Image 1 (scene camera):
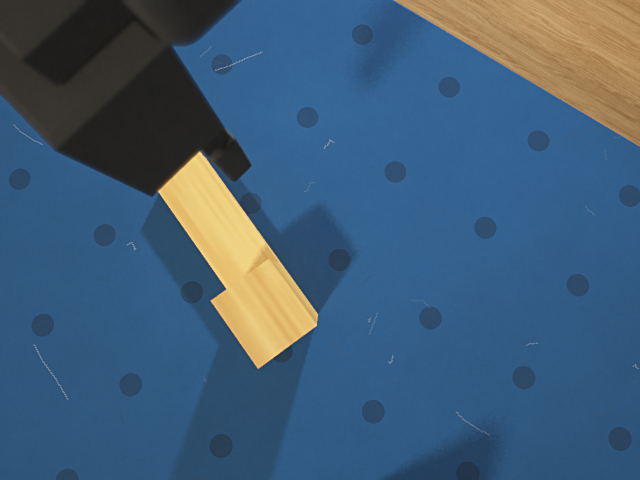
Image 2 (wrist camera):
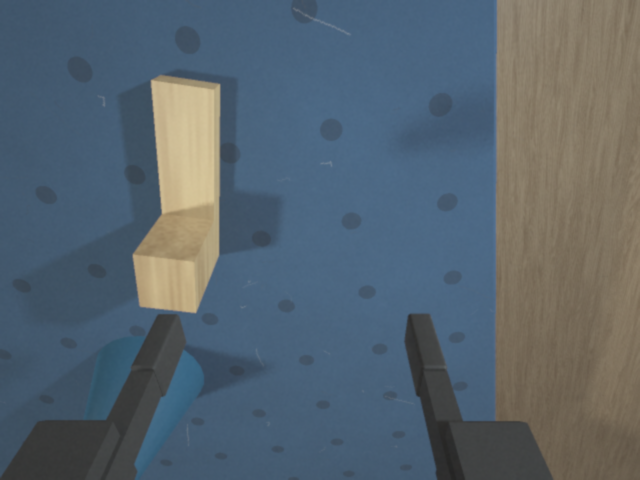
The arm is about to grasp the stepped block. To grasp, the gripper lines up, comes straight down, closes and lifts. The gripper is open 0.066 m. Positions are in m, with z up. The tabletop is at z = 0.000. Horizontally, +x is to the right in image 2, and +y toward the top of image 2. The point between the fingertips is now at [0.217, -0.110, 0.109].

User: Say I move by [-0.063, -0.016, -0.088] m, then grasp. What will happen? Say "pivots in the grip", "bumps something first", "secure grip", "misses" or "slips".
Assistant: secure grip

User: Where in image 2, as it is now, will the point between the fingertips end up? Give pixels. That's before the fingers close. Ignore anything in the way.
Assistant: [182, 223]

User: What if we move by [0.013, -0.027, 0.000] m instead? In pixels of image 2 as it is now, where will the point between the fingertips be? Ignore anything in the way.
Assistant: [336, 386]

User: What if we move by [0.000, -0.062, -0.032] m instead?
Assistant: [303, 375]

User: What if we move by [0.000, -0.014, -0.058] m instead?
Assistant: [304, 253]

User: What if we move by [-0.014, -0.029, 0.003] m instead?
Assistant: [254, 396]

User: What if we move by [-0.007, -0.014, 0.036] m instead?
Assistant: [255, 479]

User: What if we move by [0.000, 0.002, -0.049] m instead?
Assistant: [302, 236]
